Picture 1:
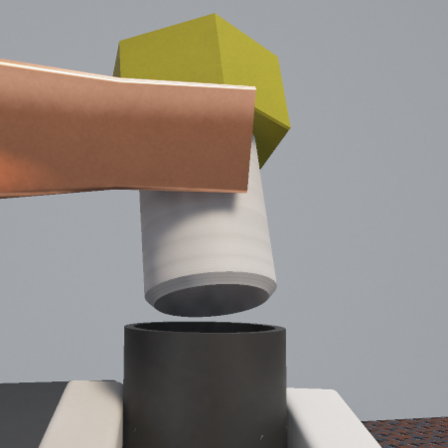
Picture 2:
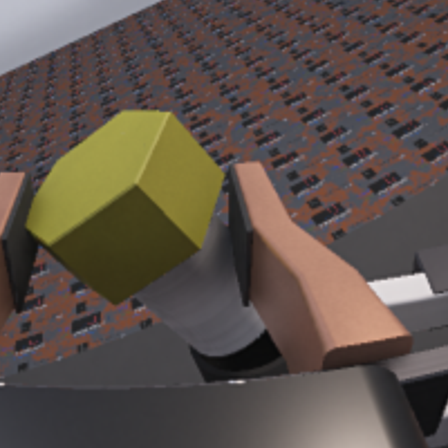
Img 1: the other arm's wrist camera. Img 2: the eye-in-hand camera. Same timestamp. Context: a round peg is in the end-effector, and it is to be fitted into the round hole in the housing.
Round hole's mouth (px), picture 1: (203, 326)
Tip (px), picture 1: (211, 302)
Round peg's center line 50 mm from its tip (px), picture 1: (192, 116)
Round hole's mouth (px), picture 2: (248, 329)
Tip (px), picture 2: (237, 314)
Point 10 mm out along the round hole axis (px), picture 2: (239, 306)
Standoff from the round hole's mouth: 5.3 mm
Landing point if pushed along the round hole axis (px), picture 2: (242, 326)
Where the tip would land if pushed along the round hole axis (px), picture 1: (211, 325)
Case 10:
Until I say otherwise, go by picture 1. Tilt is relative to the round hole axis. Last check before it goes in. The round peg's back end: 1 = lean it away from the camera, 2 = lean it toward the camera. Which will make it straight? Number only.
2
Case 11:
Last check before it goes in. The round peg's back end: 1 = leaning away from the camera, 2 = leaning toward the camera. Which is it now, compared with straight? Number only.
1
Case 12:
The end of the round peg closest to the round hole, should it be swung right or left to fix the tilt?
It should be swung left.
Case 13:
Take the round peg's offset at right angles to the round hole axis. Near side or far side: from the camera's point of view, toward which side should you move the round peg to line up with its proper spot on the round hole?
Near side
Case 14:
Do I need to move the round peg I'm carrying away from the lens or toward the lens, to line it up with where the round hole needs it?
I need to move it toward the lens.
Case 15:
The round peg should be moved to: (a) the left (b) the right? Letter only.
a
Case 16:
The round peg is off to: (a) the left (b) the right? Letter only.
b
